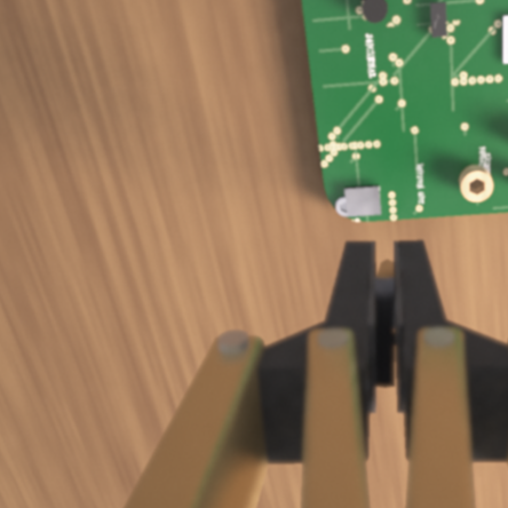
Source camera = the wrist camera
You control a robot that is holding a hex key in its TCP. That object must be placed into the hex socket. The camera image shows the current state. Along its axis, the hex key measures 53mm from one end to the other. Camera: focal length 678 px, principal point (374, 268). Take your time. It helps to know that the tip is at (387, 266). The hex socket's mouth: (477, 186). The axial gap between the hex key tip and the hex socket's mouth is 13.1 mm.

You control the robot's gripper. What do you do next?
Swing the hex key's rear end 3° left and 21° farther from the camera, pivoting on its tip. Twist it 4° counterclockwise, as seen from its rear end. Move the hex key 25 mm right and 13 mm closer to the camera. Then guide it straight in.
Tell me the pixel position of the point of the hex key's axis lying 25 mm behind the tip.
(386, 275)
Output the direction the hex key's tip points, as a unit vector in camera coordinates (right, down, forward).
[0.03, -0.08, 1.00]
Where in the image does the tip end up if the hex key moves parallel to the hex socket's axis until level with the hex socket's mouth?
(388, 245)
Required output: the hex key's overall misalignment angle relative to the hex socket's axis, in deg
21
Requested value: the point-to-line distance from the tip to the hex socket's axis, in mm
29
